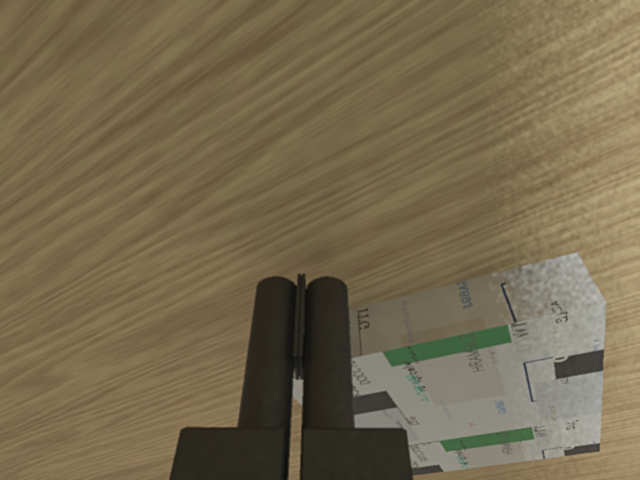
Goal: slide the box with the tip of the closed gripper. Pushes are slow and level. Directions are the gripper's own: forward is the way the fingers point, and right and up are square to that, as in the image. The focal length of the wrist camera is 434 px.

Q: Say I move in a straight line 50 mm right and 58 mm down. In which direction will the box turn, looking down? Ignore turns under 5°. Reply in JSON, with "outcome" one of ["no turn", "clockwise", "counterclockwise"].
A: {"outcome": "no turn"}
